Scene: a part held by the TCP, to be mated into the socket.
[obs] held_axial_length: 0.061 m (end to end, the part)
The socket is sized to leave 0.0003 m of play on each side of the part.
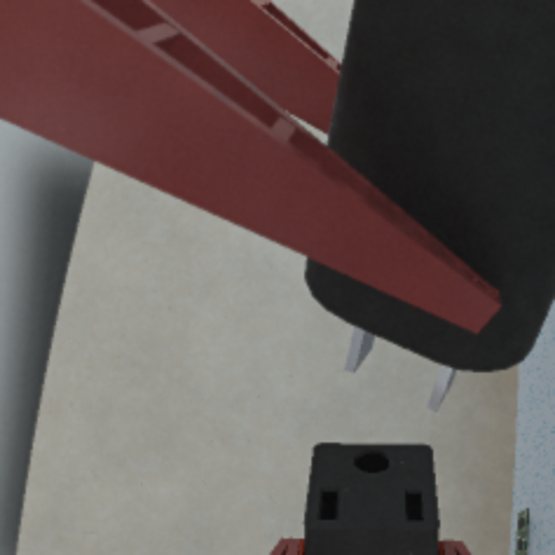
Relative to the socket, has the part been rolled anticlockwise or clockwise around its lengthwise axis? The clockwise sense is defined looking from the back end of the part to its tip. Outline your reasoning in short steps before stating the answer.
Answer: Across its tip, its midline runs from (368, 338) to (455, 378)
Matched to the socket, that would run from (363, 350) to (458, 365)
So it's rolled about 22° clockwise
Final answer: Clockwise

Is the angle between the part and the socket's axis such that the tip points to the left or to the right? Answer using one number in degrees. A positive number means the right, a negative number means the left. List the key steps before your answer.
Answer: Tip at (411, 358)
50 mm back along its center line: (508, 36)
If it were straight, that would be at (421, 4)
The difference has a component of 78.4 px to the right
At about 8.39 px/mm, that's 78.4 / 8.39 = 9.3 mm
Its back end leans asin(9.3 / 50) = 11° that way, so its tip points to the left
Final answer: -11

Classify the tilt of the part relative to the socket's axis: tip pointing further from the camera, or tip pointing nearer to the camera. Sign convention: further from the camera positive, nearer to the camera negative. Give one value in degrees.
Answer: +16

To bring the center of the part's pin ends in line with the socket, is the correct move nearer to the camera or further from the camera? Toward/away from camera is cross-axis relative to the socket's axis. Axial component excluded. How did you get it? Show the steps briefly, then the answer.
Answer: Tip at (411, 358), socket at (372, 483)
Gap along the axis ≈ 19.1 mm
Pushed straight in, it lands at (407, 464)
Its miss has a component of 19.8 px further from the camera
Scale that way ≈ 3.79 px/mm
Offset = 19.8 / 3.79 = 5.2 mm
Final answer: Nearer
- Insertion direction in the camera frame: [-0.01, 0.92, 0.39]
